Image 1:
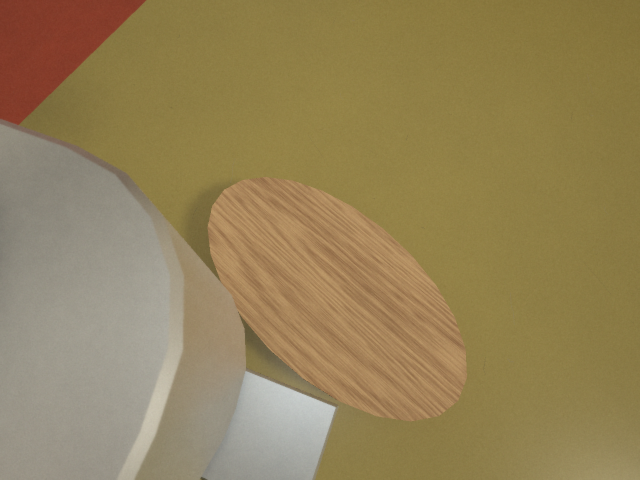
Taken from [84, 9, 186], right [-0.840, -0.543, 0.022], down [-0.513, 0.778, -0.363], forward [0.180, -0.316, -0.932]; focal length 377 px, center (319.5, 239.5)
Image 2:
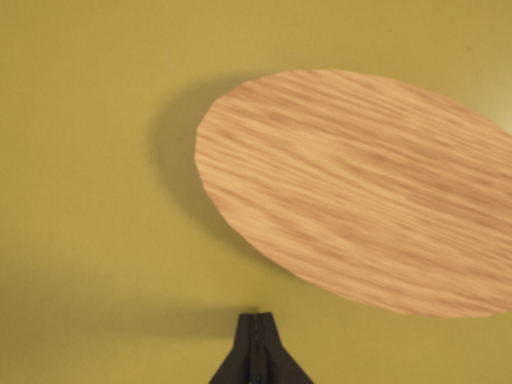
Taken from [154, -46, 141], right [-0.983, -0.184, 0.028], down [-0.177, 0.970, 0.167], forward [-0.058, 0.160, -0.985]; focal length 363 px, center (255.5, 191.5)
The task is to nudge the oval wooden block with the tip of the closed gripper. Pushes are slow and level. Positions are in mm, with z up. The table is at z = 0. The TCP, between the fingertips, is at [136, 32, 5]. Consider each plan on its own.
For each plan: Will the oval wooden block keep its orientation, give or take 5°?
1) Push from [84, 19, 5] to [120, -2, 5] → No
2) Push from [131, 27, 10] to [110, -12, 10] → Yes
